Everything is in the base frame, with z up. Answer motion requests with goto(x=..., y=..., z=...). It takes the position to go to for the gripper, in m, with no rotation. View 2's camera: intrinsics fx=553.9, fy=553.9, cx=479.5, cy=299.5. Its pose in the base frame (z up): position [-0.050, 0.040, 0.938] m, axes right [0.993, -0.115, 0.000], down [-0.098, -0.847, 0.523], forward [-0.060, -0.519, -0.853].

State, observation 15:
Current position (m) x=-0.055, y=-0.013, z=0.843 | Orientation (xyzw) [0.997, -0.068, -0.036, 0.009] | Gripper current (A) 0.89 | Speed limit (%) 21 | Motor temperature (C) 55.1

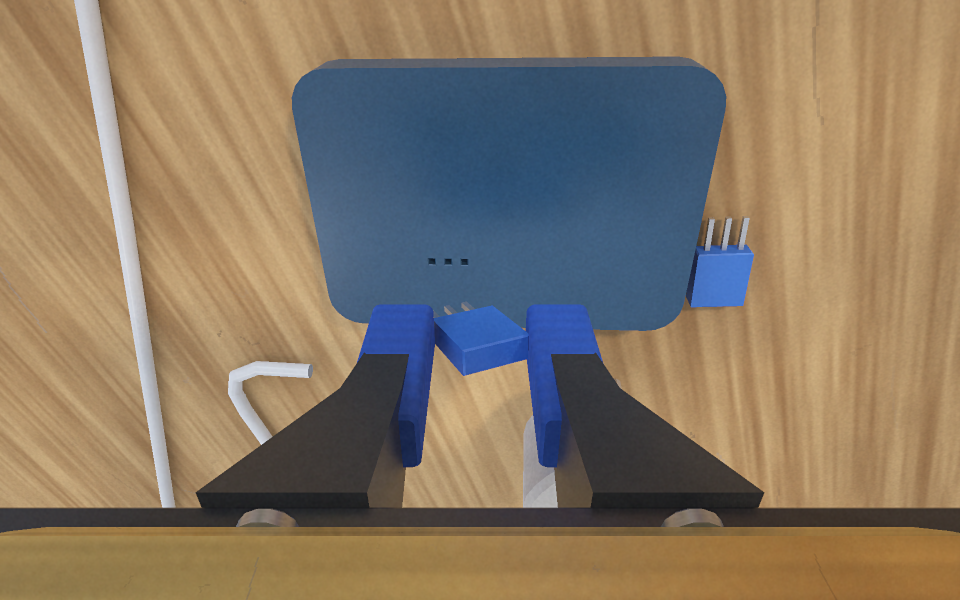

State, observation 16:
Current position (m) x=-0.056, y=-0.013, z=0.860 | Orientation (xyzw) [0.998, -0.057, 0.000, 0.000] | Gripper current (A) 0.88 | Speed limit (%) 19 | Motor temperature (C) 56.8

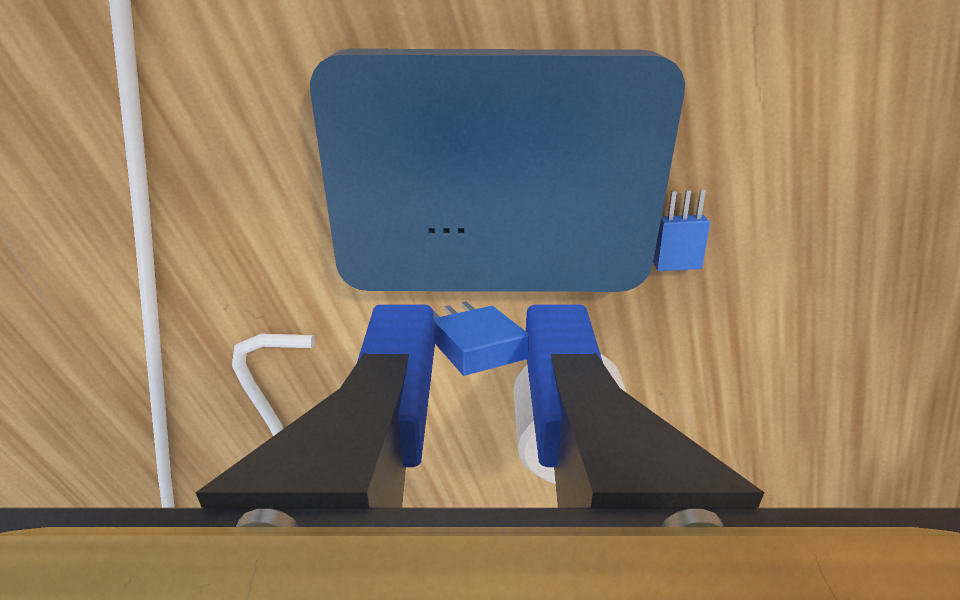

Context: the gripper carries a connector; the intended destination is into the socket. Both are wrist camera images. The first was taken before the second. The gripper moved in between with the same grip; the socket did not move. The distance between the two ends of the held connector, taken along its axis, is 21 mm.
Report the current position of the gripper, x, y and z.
x=-0.056, y=-0.013, z=0.860
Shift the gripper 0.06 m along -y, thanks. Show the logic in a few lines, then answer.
Now at x=-0.056, y=-0.013, z=0.860
Move by x=0.000, y=-0.060, z=0.000
x: -0.056 + 0.000 = -0.056
y: -0.013 - 0.060 = -0.073
z: 0.860 + 0.000 = 0.860
Final answer: goto(x=-0.056, y=-0.073, z=0.860)
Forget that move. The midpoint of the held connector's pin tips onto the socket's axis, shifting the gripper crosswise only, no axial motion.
goto(x=-0.058, y=-0.013, z=0.860)
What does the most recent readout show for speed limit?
19%
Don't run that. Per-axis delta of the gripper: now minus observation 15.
x=-0.001, y=0.000, z=0.017
